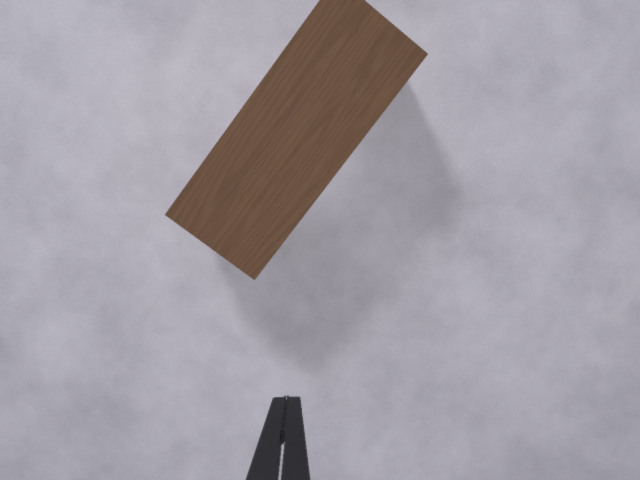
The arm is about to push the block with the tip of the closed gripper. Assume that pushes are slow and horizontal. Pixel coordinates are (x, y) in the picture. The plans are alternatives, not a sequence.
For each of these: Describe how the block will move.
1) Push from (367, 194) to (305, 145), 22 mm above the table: It slides along with almost no turn.
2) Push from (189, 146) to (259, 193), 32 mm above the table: It slides, and turns counterclockwise by about 25° (seen from above).
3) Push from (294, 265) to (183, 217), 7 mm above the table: It slides, and turns clockwise by about 30° (seen from above).
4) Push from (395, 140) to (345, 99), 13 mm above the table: It slides, and turns counterclockwise by about 15° (seen from above).
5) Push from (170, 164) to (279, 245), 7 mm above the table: It slides, and turns counterclockwise by about 40° (seen from above).
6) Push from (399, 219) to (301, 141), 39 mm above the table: It slides along with almost no turn.
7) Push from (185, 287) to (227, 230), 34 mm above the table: It slides along with almost no turn.
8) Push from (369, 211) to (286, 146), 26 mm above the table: It slides, and turns clockwise by about 20° (seen from above).
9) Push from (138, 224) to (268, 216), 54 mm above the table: It slides, and turns counterclockwise by about 20° (seen from above).
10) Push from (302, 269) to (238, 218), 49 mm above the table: It slides, and turns clockwise by about 20° (seen from above).
